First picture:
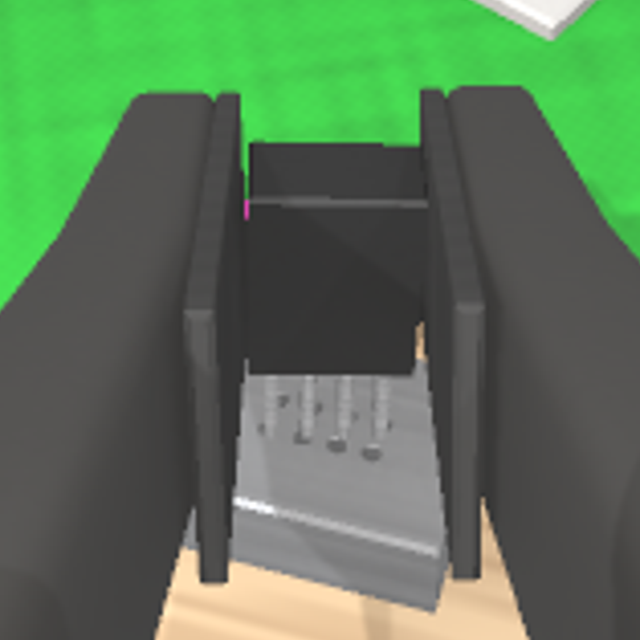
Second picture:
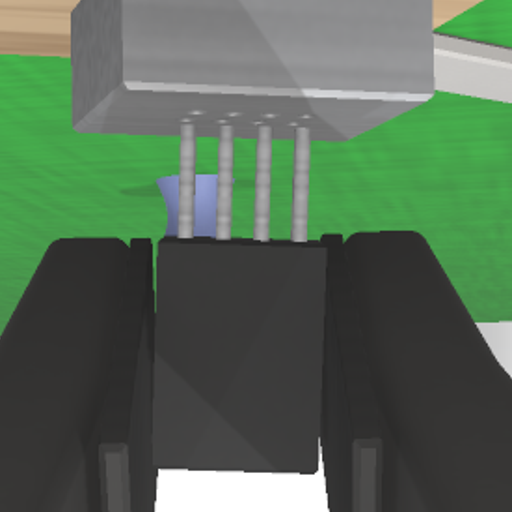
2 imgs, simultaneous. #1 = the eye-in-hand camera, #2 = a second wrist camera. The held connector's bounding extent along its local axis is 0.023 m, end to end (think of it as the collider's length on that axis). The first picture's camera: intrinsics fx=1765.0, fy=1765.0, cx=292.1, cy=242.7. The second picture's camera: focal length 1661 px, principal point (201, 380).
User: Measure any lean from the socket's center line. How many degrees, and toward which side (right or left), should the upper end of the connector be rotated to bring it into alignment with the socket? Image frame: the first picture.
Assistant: 3° to the left
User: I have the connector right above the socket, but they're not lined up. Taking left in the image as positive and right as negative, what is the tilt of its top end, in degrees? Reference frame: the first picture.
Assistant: -3°
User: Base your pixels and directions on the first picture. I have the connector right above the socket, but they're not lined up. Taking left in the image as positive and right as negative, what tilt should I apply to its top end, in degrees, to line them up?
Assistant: 3°
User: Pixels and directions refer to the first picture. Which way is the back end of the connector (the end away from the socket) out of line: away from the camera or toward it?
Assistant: Away from the camera
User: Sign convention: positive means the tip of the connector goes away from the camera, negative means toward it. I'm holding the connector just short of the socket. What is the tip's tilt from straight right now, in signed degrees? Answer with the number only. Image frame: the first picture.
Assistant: -9
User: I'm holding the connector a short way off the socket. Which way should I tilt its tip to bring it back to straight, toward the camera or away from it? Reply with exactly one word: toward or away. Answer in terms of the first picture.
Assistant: away
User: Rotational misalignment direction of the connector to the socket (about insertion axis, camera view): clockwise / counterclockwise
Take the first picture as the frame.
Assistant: counterclockwise
